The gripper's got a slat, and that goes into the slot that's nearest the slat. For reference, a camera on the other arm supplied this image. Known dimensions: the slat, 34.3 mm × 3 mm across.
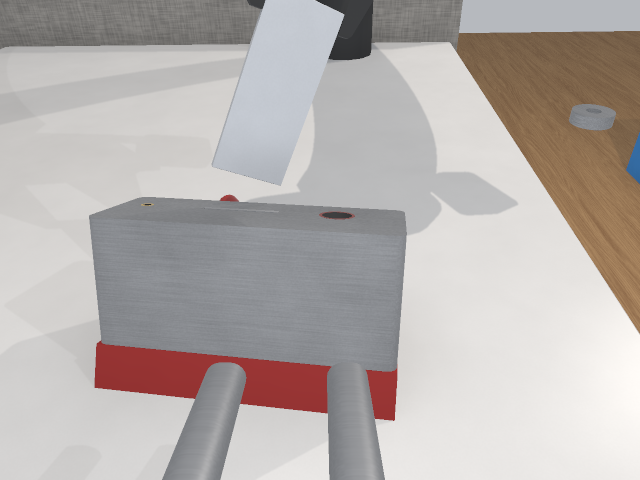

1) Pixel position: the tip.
[246, 175]

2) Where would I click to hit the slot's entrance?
[239, 209]

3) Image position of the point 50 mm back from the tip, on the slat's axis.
[283, 71]

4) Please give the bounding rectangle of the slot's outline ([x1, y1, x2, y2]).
[202, 207, 277, 212]

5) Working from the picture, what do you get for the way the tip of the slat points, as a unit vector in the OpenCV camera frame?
[-0.36, 0.88, 0.32]

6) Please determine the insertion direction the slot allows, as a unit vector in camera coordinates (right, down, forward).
[-0.03, 0.96, 0.26]

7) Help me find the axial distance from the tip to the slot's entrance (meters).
0.0144 m

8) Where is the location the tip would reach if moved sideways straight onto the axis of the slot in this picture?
[239, 178]

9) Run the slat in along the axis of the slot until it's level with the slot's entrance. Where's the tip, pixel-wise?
[247, 205]

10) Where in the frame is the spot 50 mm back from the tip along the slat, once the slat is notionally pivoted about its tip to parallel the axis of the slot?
[245, 63]

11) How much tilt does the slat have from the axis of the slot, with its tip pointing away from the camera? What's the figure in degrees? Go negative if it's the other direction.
+8

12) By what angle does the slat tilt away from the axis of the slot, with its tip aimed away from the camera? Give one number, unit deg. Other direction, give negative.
+8

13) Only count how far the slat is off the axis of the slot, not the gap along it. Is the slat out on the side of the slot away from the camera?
Yes

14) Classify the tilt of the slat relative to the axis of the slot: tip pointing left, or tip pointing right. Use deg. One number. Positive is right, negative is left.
-19

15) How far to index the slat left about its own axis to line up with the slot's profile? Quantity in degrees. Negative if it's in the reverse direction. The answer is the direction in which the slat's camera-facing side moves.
+30
